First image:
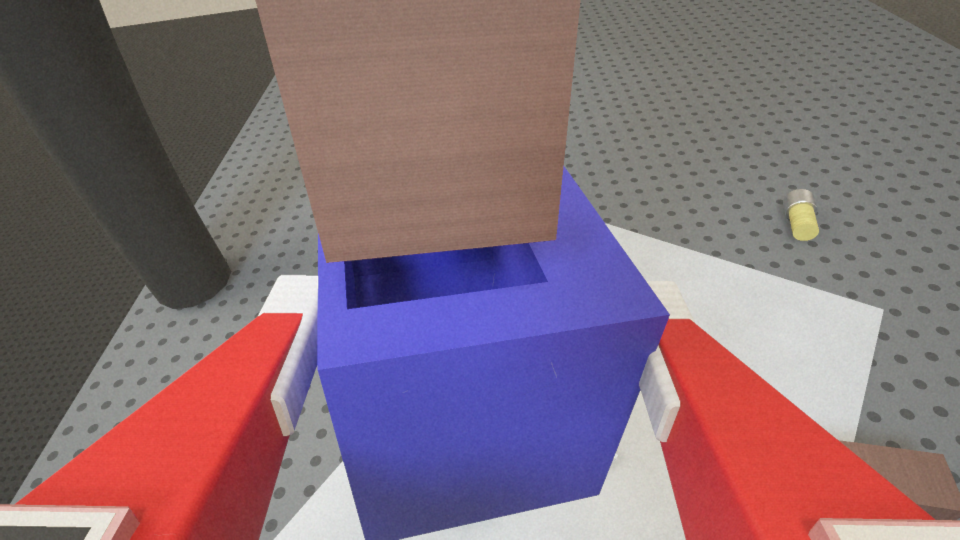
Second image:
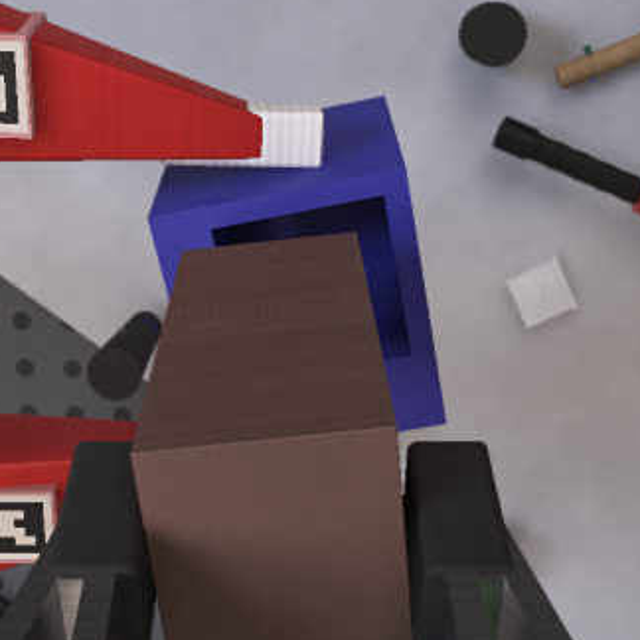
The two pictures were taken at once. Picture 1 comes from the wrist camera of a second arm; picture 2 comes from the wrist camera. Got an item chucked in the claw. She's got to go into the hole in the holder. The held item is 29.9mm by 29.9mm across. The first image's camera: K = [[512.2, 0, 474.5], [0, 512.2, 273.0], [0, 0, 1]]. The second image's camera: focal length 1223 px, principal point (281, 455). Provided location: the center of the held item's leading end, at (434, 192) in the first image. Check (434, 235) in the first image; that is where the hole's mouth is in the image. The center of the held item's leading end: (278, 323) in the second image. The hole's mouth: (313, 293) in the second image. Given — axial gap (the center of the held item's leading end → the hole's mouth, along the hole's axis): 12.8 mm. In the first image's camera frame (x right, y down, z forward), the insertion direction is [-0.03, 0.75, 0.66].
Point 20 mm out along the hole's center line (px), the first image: (430, 129)
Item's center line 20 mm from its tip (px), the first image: (423, 55)
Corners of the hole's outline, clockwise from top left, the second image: (210, 229), (384, 195), (411, 355), (248, 385)
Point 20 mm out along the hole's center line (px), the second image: (315, 336)
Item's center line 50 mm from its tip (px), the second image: (278, 444)
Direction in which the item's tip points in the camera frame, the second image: [0.00, -0.43, 0.90]
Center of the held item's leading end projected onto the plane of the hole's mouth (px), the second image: (279, 297)
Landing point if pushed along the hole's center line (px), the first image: (436, 257)

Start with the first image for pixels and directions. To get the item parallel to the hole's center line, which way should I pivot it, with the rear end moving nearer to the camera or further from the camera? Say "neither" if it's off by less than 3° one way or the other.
neither

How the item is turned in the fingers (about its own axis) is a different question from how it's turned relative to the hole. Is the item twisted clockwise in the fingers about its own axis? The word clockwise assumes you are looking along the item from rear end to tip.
No

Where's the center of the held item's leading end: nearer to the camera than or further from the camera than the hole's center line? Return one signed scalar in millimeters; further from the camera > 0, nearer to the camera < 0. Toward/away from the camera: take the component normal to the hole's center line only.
-6.3

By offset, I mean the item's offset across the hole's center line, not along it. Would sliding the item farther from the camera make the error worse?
No

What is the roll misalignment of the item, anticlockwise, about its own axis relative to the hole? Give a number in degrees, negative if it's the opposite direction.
-5

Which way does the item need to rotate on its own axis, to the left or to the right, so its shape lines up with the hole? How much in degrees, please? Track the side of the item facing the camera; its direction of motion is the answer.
Right, 5°

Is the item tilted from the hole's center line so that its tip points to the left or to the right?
Right

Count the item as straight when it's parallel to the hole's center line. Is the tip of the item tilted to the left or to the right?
The tip is tilted to the right.

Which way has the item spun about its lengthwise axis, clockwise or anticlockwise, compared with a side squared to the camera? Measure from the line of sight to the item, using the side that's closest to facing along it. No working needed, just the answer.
Anticlockwise
